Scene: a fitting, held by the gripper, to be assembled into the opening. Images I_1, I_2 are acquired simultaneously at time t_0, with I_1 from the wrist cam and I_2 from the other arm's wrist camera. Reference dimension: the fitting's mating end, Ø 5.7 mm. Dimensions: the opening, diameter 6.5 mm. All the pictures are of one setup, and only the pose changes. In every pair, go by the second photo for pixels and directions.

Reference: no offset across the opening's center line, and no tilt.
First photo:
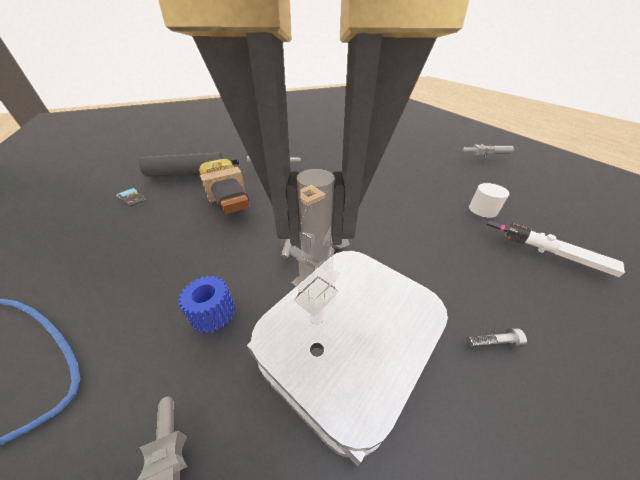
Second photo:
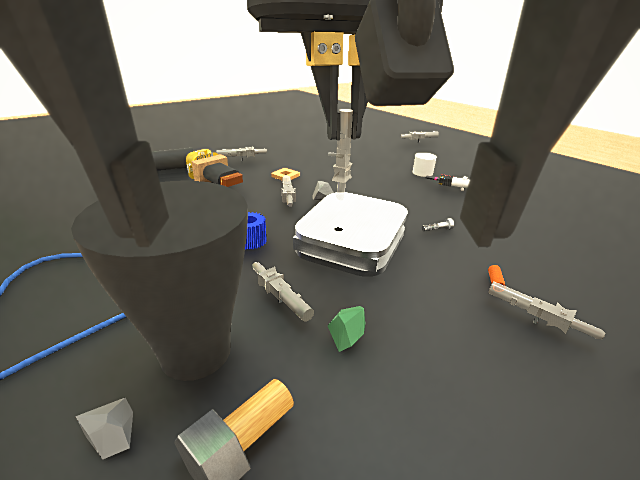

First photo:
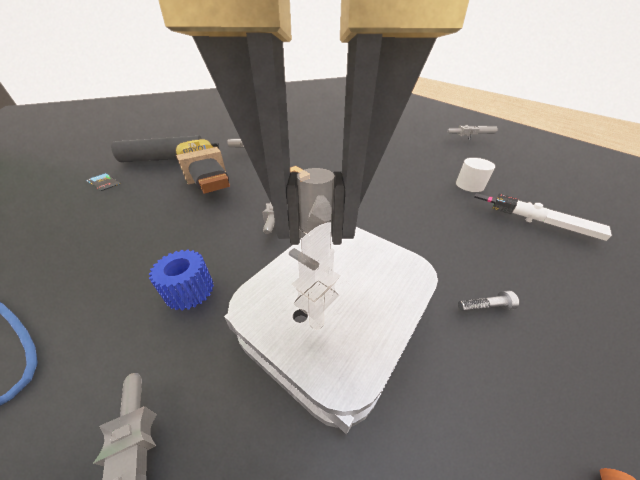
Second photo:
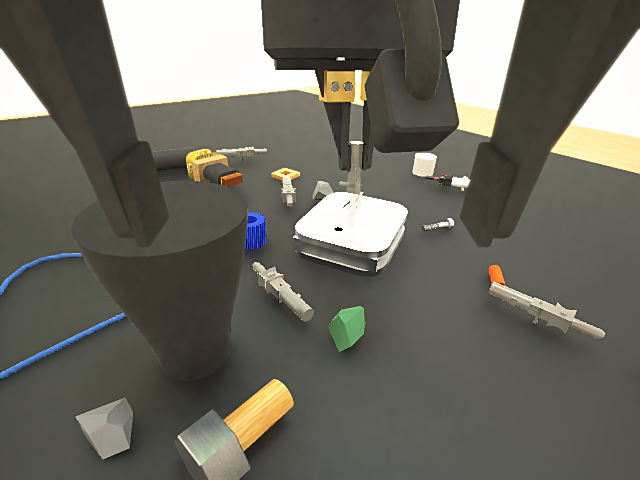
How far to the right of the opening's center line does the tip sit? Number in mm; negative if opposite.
9

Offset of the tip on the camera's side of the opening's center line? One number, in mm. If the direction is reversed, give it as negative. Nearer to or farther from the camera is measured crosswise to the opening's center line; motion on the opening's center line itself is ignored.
5

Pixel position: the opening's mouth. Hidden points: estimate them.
(338, 229)

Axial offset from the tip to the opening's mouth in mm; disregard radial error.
6 mm

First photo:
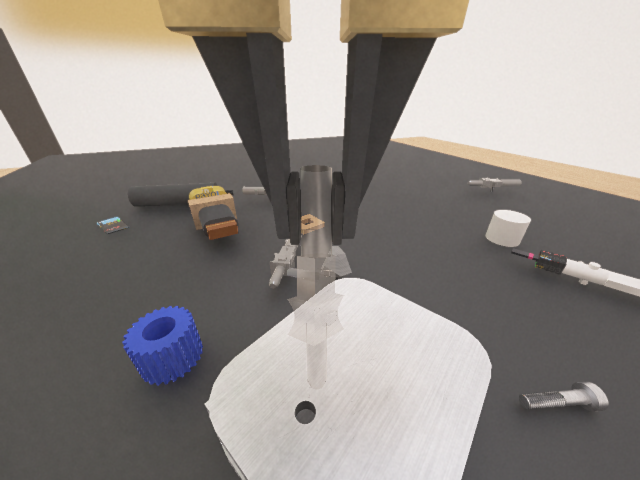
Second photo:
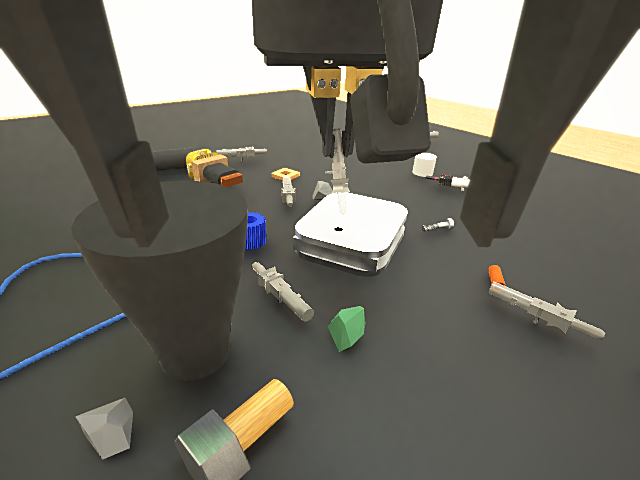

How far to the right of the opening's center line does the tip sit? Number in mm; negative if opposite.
3

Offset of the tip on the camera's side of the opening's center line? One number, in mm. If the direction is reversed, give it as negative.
-3

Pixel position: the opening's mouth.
(338, 229)

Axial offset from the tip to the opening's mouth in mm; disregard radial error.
11 mm

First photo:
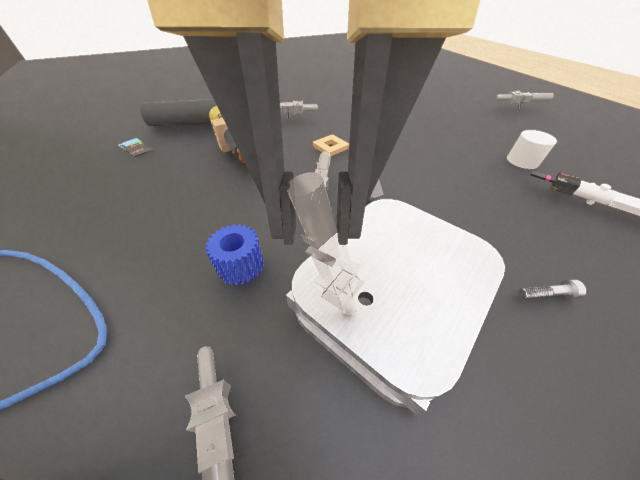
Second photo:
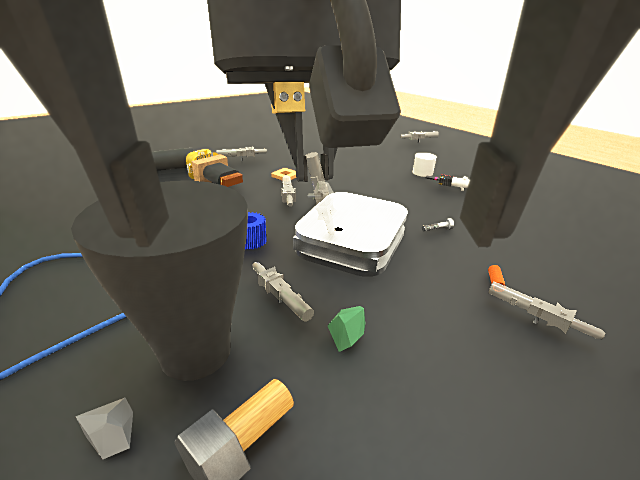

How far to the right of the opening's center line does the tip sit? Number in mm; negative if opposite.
-5

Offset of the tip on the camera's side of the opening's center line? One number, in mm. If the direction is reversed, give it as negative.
8

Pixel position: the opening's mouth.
(338, 229)

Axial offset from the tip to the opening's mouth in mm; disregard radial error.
1 mm

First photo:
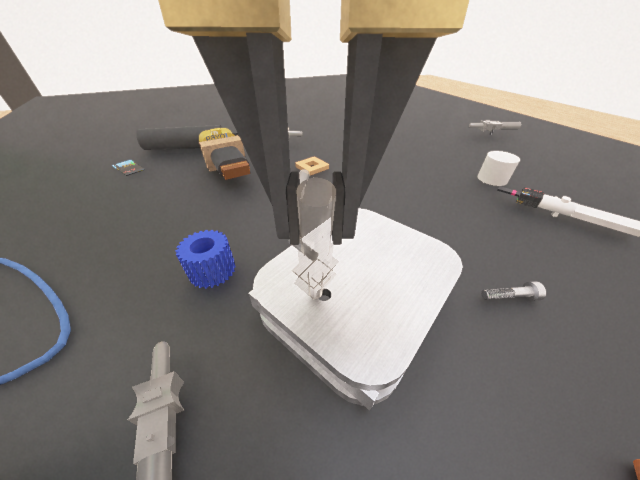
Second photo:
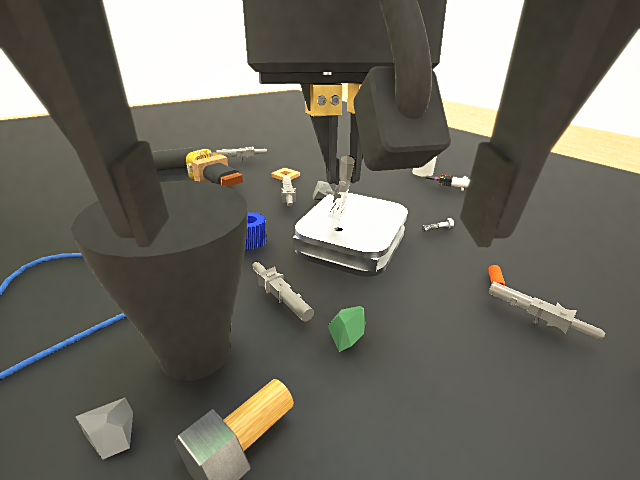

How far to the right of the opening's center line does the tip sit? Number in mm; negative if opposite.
-3

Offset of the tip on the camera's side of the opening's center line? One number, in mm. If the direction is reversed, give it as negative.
1

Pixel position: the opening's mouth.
(338, 229)

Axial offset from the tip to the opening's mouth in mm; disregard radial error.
1 mm
